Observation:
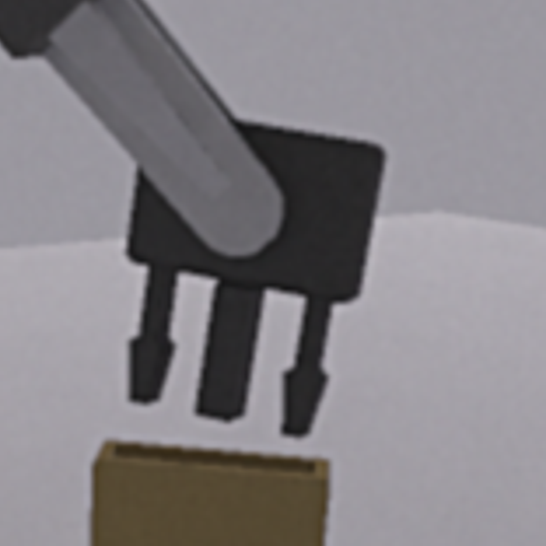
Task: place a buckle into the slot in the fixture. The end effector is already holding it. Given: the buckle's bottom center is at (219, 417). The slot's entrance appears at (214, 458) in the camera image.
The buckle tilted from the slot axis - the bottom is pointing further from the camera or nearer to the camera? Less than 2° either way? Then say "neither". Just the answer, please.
Nearer
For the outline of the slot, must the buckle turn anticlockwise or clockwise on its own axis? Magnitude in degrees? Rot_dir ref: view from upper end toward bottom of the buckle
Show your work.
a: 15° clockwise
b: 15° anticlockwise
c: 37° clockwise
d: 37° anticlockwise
Across its bottom, its midline runs from (135, 399) to (305, 436)
Matched to the slot, that would run from (129, 402) to (308, 433)
So it's rolled about 15° clockwise
Answer: b
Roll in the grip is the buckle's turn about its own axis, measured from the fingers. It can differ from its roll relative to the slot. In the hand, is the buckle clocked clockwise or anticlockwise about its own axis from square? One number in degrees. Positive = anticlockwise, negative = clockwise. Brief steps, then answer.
Across its bottom, its midline runs from (135, 399) to (305, 436)
Square in the fingers, that would run from (129, 402) to (308, 433)
So it's rolled about 15° clockwise
Answer: -15
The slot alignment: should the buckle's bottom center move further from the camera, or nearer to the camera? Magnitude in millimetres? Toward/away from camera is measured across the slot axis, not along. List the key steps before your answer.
Bottom at (219, 417), slot at (214, 458)
Gap along the axis ≈ 5.6 mm
Pushed straight in, it lands at (216, 458)
Its miss has a component of 0.0 px nearer to the camera
Scale that way ≈ 2.04 px/mm
Offset = 0.0 / 2.04 = 0.0 mm
Answer: 0.0 mm
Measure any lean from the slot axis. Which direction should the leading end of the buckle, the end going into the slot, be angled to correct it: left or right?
right
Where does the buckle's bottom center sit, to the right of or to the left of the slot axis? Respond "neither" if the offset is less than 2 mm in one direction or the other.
neither
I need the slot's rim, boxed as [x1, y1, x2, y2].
[110, 443, 315, 474]
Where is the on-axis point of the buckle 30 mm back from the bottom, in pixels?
(256, 184)
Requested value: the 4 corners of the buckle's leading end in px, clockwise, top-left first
(126, 401), (143, 397), (311, 433), (299, 439)
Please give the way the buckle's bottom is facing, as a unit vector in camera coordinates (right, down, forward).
[-0.17, 0.94, 0.29]
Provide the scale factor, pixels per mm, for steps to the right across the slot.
7.5
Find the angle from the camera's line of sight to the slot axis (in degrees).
74°
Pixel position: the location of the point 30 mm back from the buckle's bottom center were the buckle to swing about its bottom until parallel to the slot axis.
(235, 183)
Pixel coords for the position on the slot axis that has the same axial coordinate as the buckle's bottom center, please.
(217, 417)
